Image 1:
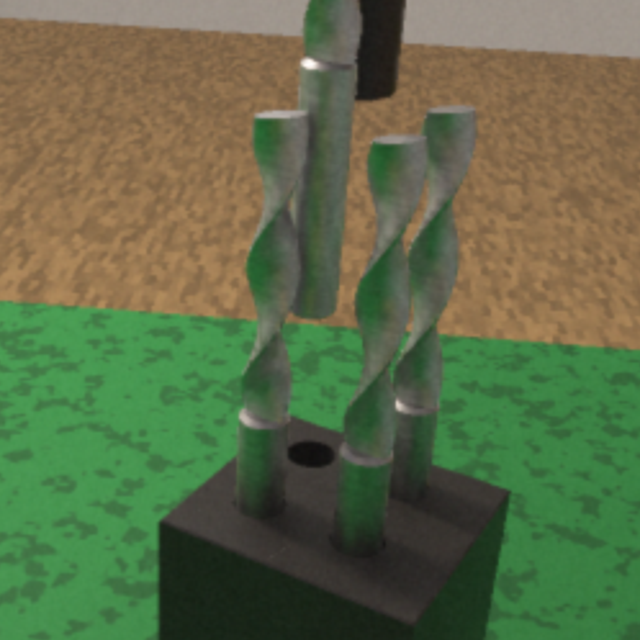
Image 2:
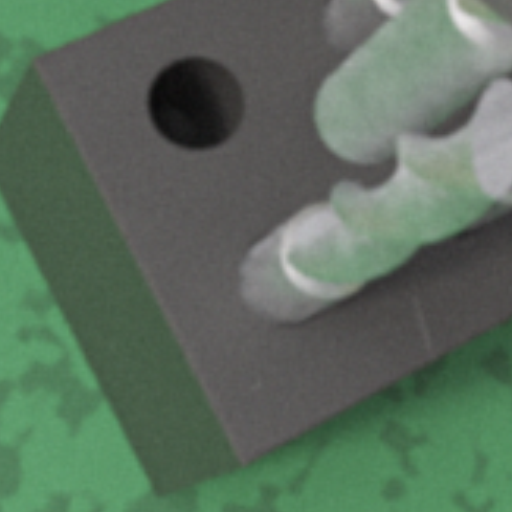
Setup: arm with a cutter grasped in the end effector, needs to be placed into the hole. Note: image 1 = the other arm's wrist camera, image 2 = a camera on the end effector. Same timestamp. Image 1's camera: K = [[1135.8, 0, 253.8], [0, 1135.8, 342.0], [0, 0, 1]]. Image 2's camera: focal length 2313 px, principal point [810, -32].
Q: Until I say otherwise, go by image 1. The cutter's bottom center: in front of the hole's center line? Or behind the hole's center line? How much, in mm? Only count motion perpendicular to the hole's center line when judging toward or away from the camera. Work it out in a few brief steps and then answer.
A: Image 1: bottom at [310, 310], hole at [311, 454]
Image 2: bottom at [364, 115], hole at [196, 103]
Let g be the gap along the axis, d the offset away from image 1's camera, and s the offset to the right in image 1
s ≈ -2.1 mm
In image 1 it looks 25.0 mm out along the axis: 0.84 g + 0.54 d = 25.0
In image 2 it looks 11.9 mm across the axis (right is positive): -1.0 d - 0.04 s = 11.9
Solving: g = 37.4 mm, d = -11.8 mm
So: In front, 11.8 mm
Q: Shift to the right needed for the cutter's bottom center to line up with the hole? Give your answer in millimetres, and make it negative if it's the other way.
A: 2.1
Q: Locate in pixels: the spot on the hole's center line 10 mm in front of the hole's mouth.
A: [314, 411]
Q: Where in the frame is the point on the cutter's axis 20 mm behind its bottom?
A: [318, 203]
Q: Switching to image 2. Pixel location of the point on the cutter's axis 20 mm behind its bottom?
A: [423, 65]
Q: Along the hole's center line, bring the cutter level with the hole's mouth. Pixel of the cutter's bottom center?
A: [276, 188]
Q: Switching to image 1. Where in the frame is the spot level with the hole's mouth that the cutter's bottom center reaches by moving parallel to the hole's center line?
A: [297, 486]
